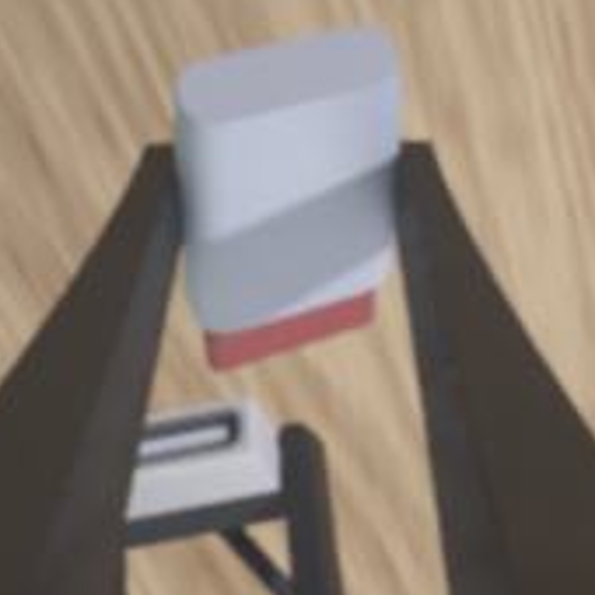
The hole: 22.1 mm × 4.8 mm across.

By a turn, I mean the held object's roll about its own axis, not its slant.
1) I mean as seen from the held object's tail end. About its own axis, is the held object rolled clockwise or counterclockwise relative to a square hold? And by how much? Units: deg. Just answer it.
counterclockwise, 19°

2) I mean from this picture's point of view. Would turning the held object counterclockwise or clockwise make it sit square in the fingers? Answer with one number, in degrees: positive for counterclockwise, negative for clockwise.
-19

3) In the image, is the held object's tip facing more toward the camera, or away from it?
away

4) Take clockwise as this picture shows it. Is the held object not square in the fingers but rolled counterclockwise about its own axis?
yes
